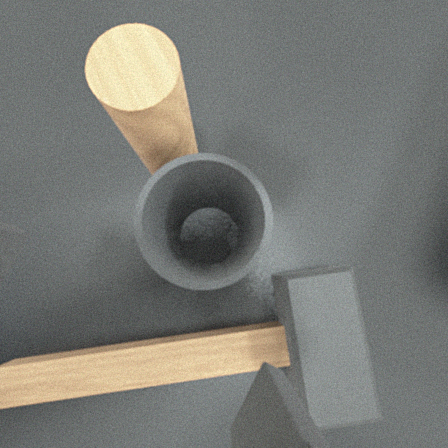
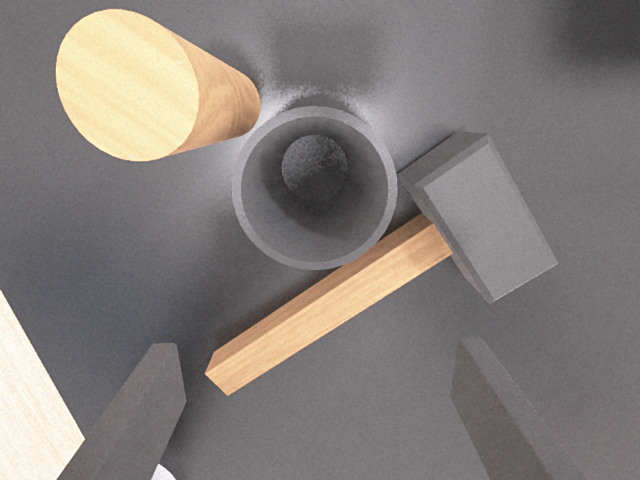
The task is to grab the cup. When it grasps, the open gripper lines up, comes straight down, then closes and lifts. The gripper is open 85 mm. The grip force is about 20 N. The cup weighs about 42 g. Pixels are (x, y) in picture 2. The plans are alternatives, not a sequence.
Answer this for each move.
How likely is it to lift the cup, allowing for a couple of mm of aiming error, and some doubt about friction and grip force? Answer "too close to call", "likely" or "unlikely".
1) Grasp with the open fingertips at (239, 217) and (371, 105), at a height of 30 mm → likely
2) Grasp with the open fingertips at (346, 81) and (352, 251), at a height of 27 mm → likely
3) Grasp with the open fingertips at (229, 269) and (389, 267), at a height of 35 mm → unlikely
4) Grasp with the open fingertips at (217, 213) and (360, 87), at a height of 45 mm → likely
